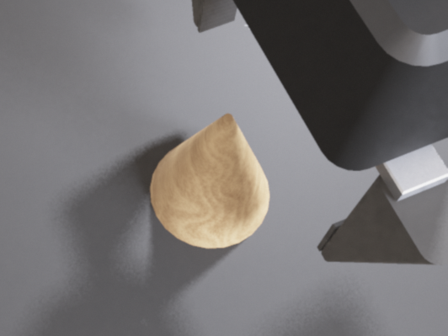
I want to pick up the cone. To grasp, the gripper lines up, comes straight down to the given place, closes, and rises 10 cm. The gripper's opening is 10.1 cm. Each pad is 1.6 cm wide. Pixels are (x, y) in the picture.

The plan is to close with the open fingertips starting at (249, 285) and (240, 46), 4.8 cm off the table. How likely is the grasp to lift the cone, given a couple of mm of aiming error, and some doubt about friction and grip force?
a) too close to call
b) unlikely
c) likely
a
